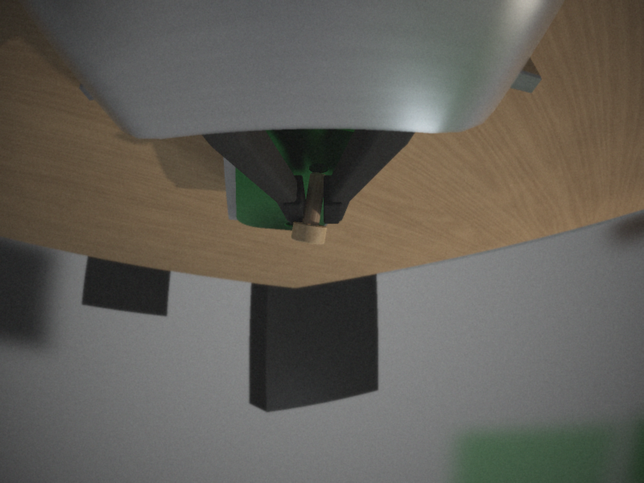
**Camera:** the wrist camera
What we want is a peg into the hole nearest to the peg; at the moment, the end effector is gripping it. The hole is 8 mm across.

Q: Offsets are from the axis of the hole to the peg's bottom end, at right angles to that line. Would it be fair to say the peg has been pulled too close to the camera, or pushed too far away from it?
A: pushed
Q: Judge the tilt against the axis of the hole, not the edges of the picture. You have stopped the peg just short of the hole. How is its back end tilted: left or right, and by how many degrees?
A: Left, 9°
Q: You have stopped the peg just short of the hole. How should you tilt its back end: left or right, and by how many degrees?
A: Right, 9°
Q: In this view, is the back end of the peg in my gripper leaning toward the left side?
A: Yes
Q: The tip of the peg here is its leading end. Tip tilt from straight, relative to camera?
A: 23° toward the camera.
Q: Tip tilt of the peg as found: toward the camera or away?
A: As found, the tip is tilted 23° toward the camera.
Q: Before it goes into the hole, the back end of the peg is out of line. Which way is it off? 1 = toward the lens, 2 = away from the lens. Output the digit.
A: 2
